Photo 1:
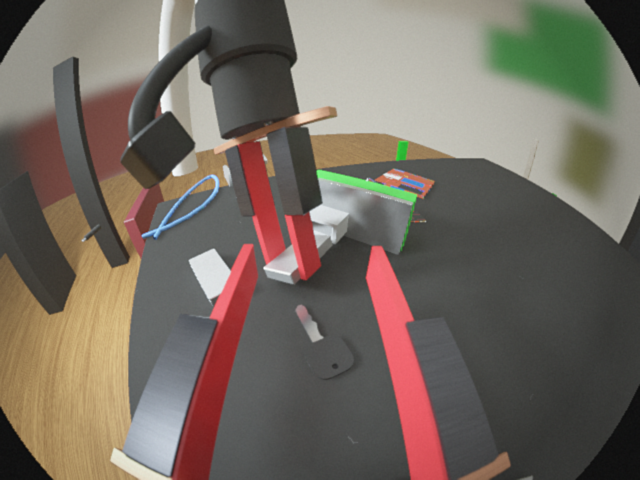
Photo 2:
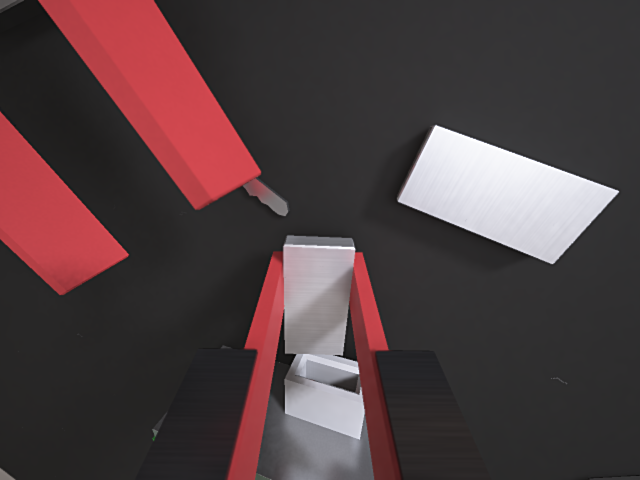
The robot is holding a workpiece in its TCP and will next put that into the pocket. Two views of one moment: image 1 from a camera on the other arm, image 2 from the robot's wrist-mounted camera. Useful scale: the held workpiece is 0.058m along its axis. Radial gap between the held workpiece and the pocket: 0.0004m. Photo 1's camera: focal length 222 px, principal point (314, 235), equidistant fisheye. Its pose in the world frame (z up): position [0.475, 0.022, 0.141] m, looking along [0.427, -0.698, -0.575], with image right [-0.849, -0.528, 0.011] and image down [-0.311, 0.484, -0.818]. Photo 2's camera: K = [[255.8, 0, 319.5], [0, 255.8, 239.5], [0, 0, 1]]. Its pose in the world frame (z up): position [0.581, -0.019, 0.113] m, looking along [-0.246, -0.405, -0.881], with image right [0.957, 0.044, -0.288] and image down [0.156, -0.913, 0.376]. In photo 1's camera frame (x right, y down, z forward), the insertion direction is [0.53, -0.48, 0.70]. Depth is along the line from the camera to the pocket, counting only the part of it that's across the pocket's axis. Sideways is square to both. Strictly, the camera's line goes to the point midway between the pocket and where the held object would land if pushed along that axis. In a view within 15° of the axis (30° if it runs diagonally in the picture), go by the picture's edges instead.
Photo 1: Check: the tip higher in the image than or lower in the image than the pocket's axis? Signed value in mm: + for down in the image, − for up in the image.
7.7
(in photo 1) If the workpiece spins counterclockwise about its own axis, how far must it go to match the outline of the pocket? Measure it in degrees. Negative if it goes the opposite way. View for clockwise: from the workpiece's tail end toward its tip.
-17
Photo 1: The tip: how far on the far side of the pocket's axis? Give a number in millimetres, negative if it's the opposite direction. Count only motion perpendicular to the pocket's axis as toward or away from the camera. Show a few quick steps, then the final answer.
Photo 1: tip at (319, 238), pocket at (317, 228)
Photo 2: tip at (314, 347), pocket at (329, 372)
Let g be the gap along the axis, d the offset away from photo 1's camera, and s the offset downward in photo 1
s ≈ 7.7 mm
In photo 1 it looks 5.4 mm out along the axis: 0.69 g + 0.72 d - 0.02 s = 5.4
In photo 2 it looks -8.5 mm across the axis (right is positive): 0.73 d - 0.69 s = -8.5
Solving: g = 12.6 mm, d = -4.4 mm
So: -4.4
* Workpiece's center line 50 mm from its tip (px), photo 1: (284, 270)
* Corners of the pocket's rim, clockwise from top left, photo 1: (305, 219), (331, 228), (330, 237), (305, 228)
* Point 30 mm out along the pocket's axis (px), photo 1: (299, 244)
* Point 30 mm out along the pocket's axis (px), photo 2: (333, 325)
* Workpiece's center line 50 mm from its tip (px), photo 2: (318, 257)
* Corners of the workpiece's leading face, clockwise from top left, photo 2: (288, 339), (340, 341), (341, 355), (286, 353)
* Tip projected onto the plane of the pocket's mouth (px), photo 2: (313, 365)
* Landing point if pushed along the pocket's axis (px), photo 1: (325, 232)
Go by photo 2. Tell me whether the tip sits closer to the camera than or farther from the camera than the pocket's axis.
Farther
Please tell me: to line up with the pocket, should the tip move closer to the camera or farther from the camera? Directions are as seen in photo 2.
Closer
